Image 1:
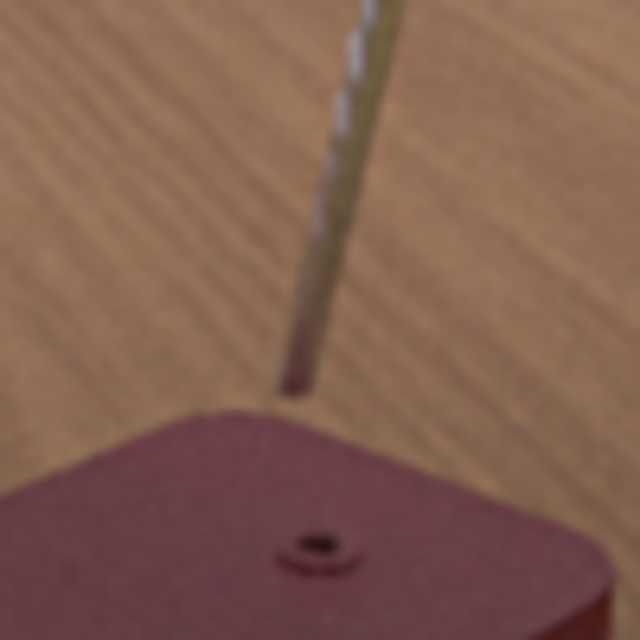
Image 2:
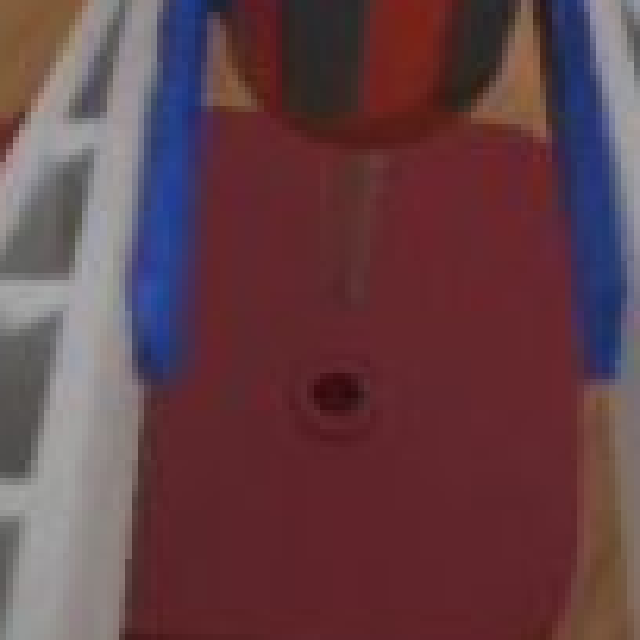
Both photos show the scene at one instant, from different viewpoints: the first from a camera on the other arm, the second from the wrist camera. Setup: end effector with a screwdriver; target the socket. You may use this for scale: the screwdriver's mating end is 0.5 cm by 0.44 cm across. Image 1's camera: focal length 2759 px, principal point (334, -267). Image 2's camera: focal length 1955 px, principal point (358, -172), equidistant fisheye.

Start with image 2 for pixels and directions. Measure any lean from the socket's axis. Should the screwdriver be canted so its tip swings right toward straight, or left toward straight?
Right
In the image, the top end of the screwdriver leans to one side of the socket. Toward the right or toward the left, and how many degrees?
Toward the right, 2.0°
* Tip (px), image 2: (338, 282)
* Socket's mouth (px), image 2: (336, 393)
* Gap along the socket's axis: 17 mm
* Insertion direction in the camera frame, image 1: [-0.04, 0.98, 0.17]
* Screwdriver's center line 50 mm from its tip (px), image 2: (357, 107)
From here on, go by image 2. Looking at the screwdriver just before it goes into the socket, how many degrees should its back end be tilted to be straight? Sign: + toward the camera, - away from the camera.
-10.9°
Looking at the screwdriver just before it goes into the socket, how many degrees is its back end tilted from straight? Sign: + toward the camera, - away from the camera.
+10.9°
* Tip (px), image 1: (291, 391)
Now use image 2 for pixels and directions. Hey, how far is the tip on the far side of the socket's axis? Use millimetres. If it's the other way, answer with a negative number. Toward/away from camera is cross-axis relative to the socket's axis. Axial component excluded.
5
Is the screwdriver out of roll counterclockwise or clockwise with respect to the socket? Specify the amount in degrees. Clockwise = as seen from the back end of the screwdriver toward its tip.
Unclear from this view: somewhere between 2.0° clockwise and 34.0° counterclockwise. I'd look again from closer, or from another side.
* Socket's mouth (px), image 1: (318, 544)
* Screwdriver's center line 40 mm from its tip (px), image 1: (366, 72)
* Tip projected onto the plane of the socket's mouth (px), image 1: (285, 529)
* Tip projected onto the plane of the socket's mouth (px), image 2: (340, 351)
